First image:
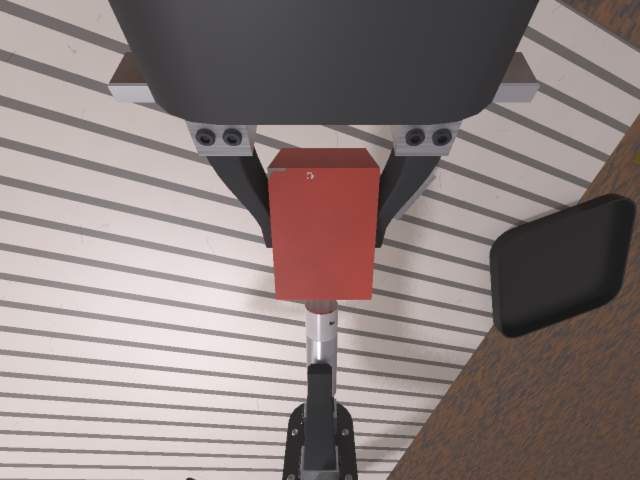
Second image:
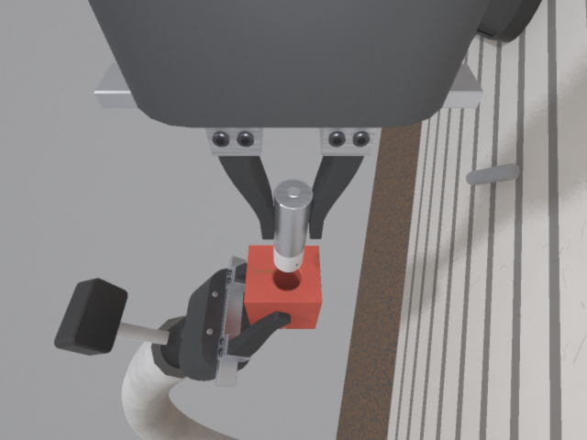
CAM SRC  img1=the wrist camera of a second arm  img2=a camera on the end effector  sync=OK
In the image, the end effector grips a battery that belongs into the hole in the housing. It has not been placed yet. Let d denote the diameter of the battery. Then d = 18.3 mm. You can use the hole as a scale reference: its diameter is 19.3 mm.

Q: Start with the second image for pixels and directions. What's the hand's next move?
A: Move the battery 2.1 mm to the near side. Then slide it straight in.
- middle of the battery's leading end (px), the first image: [321, 304]
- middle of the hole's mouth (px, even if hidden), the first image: [317, 270]
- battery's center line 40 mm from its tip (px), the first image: [321, 359]
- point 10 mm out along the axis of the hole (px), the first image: [317, 286]
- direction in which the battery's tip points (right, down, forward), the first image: [0.00, -0.90, -0.43]
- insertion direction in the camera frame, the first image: [0.00, -0.91, -0.41]
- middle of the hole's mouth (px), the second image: [287, 276]
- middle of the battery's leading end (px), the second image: [288, 259]
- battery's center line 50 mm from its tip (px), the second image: [292, 212]
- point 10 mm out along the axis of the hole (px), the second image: [287, 270]
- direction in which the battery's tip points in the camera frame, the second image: [-0.06, 0.56, 0.82]
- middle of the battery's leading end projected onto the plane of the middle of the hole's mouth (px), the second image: [287, 273]
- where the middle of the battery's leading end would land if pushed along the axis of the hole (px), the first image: [321, 270]

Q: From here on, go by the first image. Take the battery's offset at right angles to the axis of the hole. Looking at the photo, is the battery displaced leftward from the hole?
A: No
